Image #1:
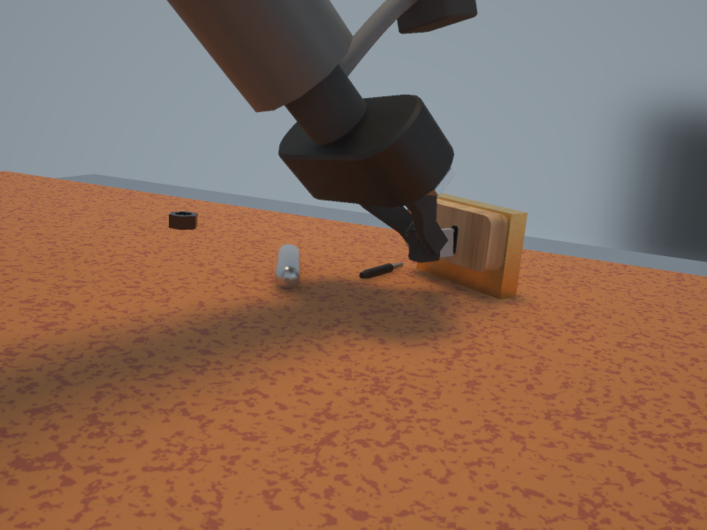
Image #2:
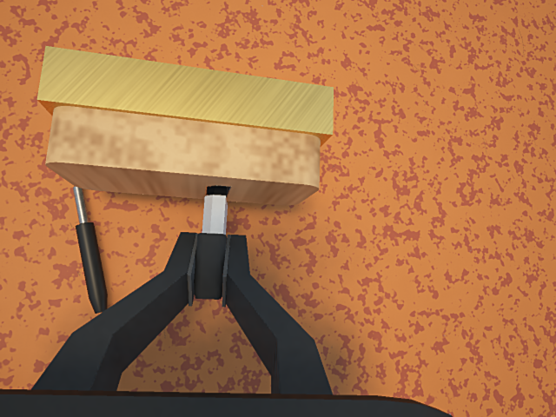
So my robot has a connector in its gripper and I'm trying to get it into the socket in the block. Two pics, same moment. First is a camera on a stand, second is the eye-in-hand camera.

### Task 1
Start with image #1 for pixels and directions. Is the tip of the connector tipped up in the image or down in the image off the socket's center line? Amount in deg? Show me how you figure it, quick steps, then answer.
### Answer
Tip at (449, 241)
30 mm back along its center line: (420, 244)
If it were straight, that would be at (420, 244)
The difference has a component of 0.0 px up in the image
At about 1.36 px/mm, that's 0.0 / 1.36 = 0.0 mm
Its tail end leans asin(0.0 / 30) = 0° that way
Final answer: 0 deg
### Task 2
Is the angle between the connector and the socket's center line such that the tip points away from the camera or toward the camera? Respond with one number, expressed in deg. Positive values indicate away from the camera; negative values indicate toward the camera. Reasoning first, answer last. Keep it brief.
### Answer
Tip at (449, 241)
30 mm back along its center line: (420, 244)
If it were straight, that would be at (420, 244)
The difference has a component of 0.0 px away from the camera
At about 0.91 px/mm, that's 0.0 / 0.91 = 0.0 mm
Its tail end leans asin(0.0 / 30) = 0° that way
Final answer: 0
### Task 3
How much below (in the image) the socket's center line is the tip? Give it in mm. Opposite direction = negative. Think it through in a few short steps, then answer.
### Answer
Tip at (449, 241), socket at (452, 239)
Gap along the axis ≈ 3.0 mm
Pushed straight in, it lands at (452, 241)
Its miss has a component of 2.5 px down in the image
Scale that way ≈ 1.31 px/mm
Offset = 2.5 / 1.31 = 1.9 mm
Final answer: 1.9
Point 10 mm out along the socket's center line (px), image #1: (443, 239)
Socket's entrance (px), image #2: (217, 191)
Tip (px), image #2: (216, 200)
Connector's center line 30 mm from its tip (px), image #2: (211, 277)
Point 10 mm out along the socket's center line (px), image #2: (215, 216)
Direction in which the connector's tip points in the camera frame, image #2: [0.04, -0.98, 0.17]
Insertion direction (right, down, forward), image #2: [0.04, -0.98, 0.17]
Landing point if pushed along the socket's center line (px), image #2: (217, 192)
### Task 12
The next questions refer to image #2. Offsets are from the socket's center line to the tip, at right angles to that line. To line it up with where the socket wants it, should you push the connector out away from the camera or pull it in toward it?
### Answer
Pull in
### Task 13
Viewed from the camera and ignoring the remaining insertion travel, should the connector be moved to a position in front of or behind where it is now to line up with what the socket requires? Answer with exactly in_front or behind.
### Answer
in_front
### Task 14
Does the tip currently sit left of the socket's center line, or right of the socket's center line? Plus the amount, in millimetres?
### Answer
0.0 mm
